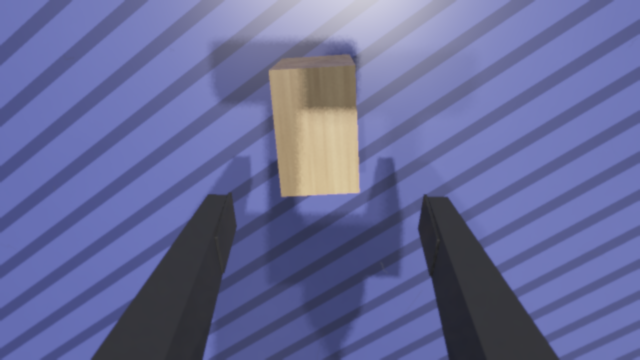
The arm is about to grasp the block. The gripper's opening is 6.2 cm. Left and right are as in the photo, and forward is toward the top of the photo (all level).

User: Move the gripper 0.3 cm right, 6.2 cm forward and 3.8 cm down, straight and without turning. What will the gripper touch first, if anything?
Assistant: Nothing

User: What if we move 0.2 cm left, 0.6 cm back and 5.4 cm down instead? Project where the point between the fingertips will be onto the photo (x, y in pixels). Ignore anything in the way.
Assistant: (322, 171)
